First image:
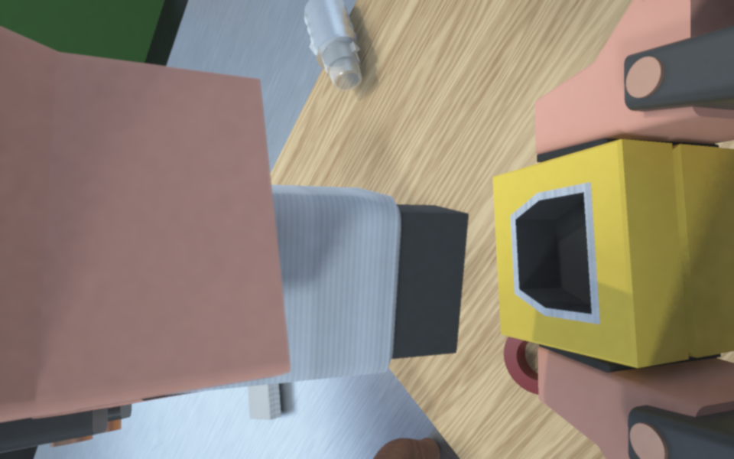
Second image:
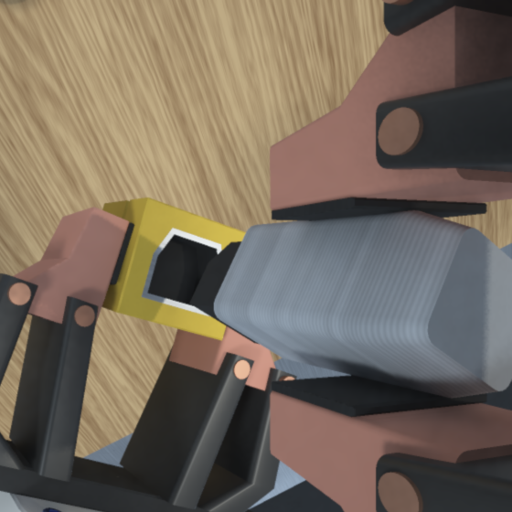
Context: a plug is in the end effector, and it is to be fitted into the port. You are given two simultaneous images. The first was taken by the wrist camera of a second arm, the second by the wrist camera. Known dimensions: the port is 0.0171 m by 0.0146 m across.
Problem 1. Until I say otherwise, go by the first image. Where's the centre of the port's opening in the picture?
(549, 253)
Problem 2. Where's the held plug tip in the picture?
(436, 269)
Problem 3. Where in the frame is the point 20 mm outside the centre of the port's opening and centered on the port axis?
(436, 257)
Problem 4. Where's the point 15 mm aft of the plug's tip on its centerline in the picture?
(324, 272)
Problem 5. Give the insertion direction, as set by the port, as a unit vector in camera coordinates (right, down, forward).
[0.93, -0.01, 0.36]
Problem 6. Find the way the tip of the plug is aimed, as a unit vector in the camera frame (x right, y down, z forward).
[0.95, 0.00, 0.30]
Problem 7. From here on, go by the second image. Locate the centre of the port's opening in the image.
(187, 271)
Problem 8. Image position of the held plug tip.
(237, 290)
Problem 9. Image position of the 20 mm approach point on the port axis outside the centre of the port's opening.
(242, 279)
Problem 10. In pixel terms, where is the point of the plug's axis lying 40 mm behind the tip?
(455, 308)
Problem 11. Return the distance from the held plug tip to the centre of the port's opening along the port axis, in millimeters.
21.5 mm
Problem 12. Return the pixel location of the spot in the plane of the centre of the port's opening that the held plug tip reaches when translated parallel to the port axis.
(179, 280)
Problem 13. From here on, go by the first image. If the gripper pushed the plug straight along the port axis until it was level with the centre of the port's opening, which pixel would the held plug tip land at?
(561, 263)
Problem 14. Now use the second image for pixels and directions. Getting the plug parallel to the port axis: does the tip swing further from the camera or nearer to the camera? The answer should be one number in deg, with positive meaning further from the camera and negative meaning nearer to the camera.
+1
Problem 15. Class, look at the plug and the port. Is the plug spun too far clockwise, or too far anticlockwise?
clockwise
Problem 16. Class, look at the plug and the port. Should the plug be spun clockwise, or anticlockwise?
anticlockwise
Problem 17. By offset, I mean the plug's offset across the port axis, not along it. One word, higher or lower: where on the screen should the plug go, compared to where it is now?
higher
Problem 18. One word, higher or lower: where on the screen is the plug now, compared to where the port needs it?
lower
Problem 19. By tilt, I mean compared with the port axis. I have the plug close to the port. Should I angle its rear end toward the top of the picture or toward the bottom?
Bottom
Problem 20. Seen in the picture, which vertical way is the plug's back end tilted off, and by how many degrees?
Up, 3°
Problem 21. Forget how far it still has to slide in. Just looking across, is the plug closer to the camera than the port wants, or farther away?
closer
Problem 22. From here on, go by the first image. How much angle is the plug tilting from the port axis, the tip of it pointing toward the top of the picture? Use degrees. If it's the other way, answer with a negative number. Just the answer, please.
-1
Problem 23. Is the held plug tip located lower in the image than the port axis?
Yes
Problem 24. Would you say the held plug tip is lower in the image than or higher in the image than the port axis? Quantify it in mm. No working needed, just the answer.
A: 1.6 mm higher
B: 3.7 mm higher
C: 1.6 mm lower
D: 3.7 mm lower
C
